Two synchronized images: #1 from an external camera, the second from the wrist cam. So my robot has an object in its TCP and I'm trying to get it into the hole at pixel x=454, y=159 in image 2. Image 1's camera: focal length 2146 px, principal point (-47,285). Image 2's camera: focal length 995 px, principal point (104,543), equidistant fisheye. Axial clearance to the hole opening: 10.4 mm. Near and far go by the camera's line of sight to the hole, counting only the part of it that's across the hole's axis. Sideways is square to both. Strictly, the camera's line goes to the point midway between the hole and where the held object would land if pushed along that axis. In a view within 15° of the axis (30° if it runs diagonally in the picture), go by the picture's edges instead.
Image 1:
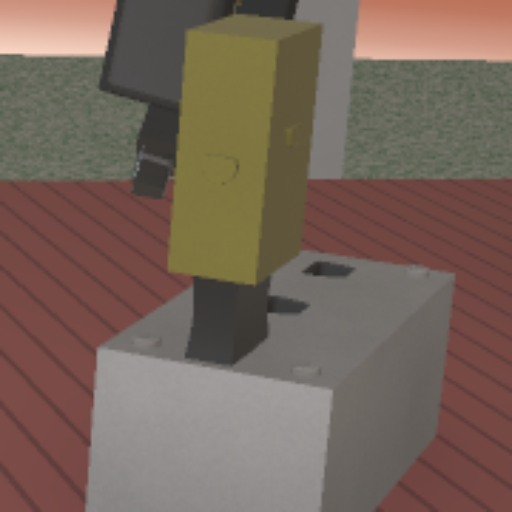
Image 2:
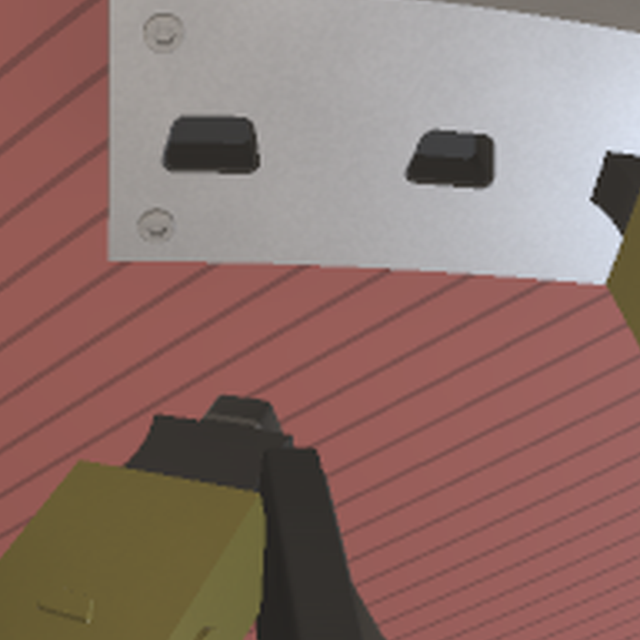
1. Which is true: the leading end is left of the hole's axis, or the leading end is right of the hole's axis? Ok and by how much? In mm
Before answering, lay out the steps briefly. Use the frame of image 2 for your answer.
Leading end at (248,415), hole at (454,159)
Gap along the axis ≈ 10.4 mm
Pushed straight in, it lands at (240,359)
Its miss has a component of 262.9 px left
Scale that way ≈ 8.09 px/mm
Offset = 262.9 / 8.09 = 32.5 mm
So: 32.5 mm left

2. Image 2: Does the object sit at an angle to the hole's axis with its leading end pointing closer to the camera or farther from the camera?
farther

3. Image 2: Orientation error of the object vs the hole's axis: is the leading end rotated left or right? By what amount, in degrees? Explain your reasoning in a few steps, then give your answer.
Leading end at (248,415)
30 mm back along its center line: (131,586)
If it were straight, that would be at (273,618)
The difference has a component of 126.5 px left
At about 9.24 px/mm, that's 126.5 / 9.24 = 13.7 mm
Its tail end leans asin(13.7 / 30) = 27° that way, so its leading end points right
So: 27° right

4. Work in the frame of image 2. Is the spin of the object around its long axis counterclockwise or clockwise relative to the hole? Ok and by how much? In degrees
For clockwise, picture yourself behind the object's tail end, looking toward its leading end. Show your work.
Across its leading end, its midline runs from (216,410) to (280,420)
Matched to the hole, that would run from (215,402) to (281,428)
So it's rolled about 17° counterclockwise
So: 17° counterclockwise

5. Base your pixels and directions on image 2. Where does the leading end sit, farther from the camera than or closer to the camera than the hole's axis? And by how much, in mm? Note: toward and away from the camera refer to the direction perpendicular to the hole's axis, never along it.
21.1 mm farther

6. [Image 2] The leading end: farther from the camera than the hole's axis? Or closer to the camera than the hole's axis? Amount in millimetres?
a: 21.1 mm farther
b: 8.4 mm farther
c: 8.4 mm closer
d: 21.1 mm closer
a
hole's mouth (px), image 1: (282,305)
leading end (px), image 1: (147,190)
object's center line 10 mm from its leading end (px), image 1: (161,137)
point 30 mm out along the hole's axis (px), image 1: (300,121)
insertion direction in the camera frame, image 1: [-0.05, 0.96, 0.26]
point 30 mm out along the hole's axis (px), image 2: (535,326)
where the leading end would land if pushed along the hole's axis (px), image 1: (142,248)

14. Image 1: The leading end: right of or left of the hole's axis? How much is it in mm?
23.9 mm left

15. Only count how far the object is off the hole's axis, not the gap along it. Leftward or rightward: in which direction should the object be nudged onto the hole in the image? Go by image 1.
Rightward

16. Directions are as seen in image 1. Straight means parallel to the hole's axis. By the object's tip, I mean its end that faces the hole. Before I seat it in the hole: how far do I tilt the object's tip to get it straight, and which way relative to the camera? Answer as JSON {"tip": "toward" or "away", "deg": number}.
{"tip": "away", "deg": 29}

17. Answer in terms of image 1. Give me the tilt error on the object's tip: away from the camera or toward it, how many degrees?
Toward the camera, 29°
